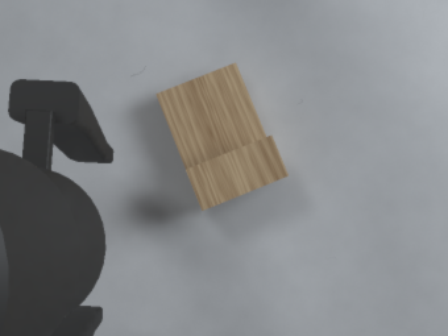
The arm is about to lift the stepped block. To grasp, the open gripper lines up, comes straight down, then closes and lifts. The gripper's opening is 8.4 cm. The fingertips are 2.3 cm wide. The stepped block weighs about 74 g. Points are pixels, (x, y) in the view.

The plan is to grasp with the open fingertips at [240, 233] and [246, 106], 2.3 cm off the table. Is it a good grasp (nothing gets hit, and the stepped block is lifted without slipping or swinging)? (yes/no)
yes
